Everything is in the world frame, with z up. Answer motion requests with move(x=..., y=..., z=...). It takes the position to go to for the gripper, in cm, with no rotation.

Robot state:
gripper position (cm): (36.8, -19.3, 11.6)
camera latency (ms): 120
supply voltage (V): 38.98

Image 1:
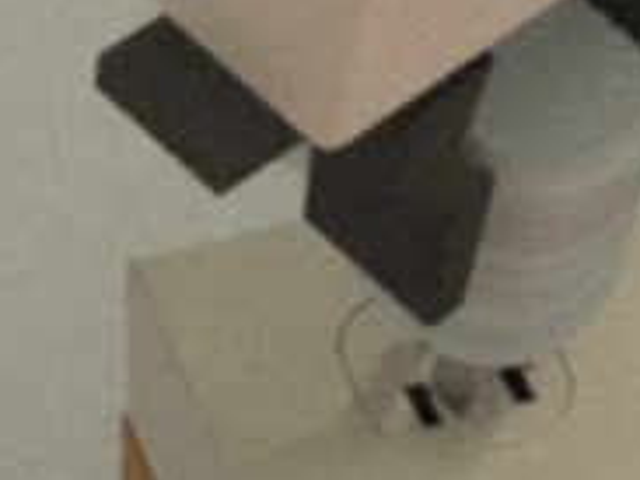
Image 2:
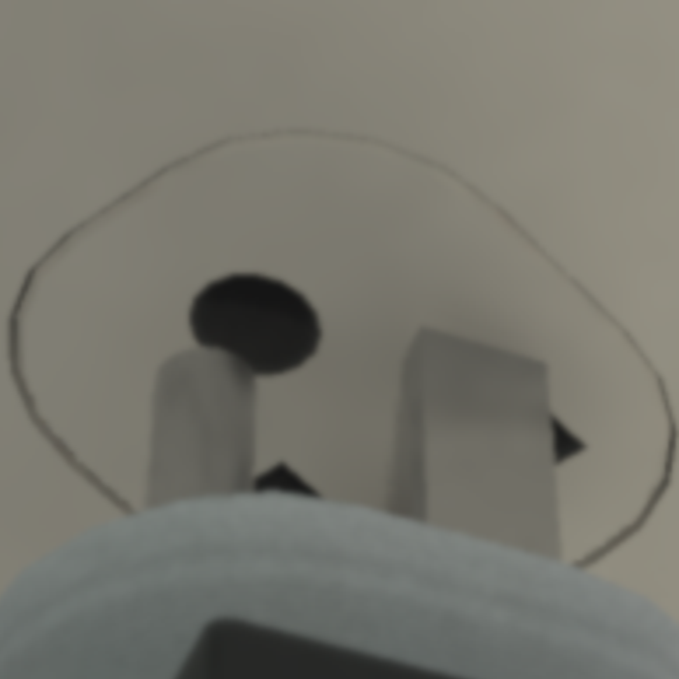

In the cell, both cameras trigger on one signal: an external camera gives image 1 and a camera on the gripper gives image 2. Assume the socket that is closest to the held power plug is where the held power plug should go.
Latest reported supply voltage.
38.98 V
